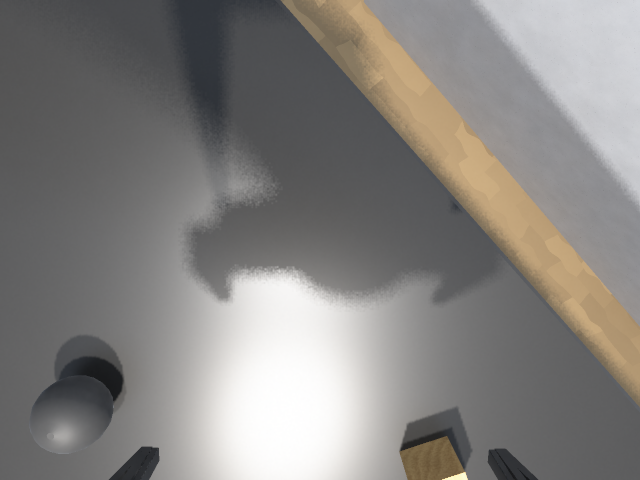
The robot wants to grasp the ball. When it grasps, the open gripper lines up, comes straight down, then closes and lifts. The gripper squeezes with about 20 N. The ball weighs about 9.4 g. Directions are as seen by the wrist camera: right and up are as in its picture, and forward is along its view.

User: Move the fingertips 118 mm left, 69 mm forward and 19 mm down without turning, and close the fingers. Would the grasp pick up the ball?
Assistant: Yes
